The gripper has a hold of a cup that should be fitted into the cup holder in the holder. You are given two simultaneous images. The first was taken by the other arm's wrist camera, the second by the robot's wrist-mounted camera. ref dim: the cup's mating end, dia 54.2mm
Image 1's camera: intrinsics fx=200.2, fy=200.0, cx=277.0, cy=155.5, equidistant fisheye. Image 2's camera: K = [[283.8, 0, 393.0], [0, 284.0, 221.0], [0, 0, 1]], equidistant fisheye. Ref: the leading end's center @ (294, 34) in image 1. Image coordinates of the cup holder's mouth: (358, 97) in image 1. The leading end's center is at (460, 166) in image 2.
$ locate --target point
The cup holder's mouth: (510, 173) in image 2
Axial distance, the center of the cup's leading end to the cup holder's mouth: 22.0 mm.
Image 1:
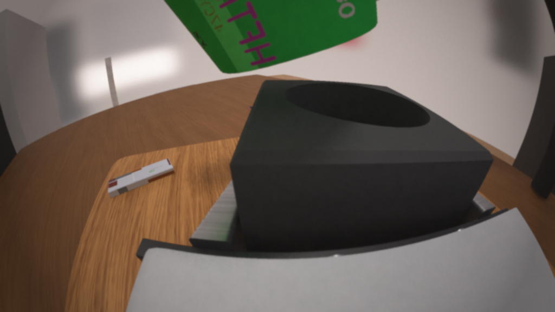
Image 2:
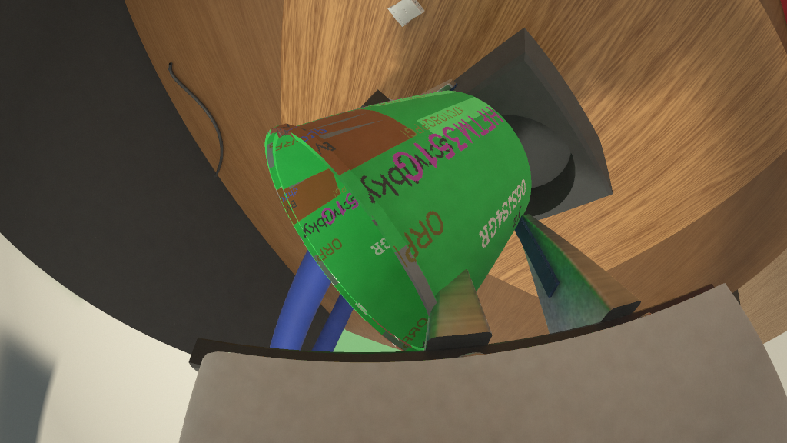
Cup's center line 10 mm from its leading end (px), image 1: (283, 7)
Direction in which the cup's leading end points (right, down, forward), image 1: [0.36, 0.66, 0.66]
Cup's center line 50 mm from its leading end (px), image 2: (343, 250)
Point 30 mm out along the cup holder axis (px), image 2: (502, 225)
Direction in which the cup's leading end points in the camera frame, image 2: [0.73, -0.53, 0.43]
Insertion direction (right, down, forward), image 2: [0.38, -0.75, 0.55]
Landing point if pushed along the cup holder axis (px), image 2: (472, 133)
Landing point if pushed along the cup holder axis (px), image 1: (293, 96)
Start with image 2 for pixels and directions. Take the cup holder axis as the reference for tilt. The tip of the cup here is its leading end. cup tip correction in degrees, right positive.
-24
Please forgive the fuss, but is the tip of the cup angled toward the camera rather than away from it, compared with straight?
No
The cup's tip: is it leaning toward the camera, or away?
away
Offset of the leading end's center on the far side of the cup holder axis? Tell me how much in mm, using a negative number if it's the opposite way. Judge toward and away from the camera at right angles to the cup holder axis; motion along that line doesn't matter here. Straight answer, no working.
-15.4
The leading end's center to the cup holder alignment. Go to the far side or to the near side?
Far side
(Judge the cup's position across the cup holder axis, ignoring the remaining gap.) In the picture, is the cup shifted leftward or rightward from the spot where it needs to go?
It's shifted leftward.
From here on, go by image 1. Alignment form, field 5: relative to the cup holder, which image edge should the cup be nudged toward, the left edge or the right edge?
Right edge
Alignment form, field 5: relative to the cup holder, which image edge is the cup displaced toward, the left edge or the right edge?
Left edge
